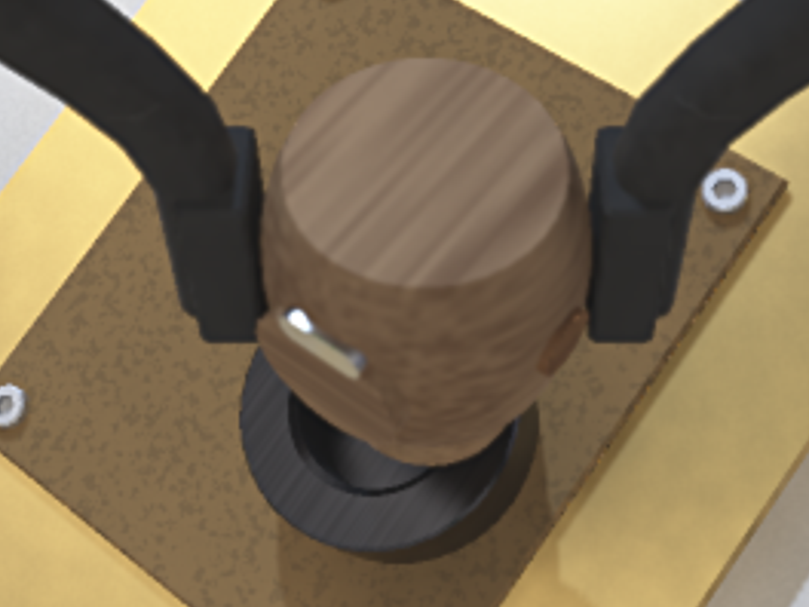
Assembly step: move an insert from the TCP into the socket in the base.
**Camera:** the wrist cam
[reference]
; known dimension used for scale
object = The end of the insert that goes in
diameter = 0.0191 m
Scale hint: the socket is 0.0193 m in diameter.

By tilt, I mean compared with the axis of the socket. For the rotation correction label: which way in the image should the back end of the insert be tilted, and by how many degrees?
Left, 13°
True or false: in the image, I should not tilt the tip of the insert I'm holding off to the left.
True
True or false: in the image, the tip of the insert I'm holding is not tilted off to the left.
False
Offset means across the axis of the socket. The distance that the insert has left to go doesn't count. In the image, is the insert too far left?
No
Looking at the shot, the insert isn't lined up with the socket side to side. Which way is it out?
Right
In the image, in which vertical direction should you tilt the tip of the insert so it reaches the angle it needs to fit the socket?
Up
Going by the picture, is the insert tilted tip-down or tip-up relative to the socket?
tip-down
